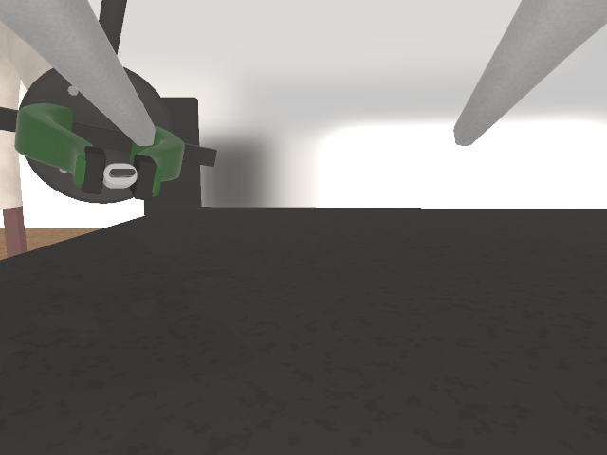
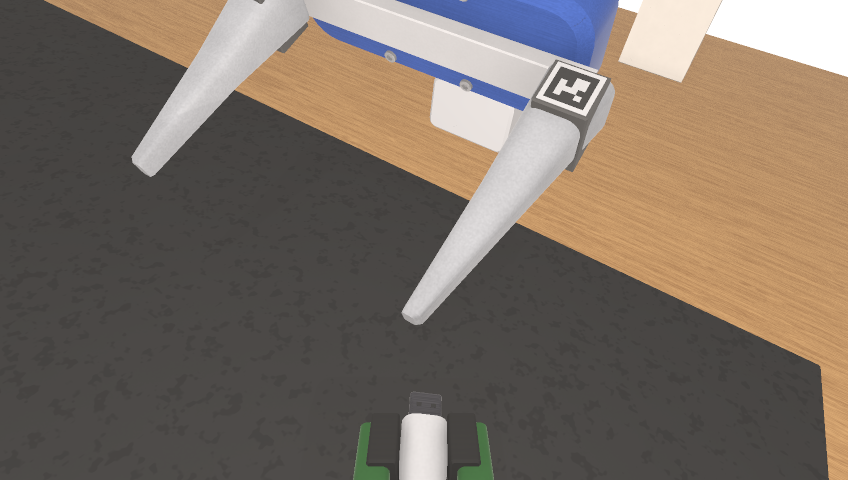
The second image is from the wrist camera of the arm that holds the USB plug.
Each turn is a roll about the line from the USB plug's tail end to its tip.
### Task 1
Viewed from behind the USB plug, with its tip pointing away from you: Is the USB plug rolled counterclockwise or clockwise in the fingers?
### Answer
clockwise

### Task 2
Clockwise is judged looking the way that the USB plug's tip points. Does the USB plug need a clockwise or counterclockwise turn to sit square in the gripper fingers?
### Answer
counterclockwise

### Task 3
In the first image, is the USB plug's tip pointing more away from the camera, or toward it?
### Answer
toward

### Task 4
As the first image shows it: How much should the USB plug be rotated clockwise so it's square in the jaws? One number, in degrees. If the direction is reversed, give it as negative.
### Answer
9
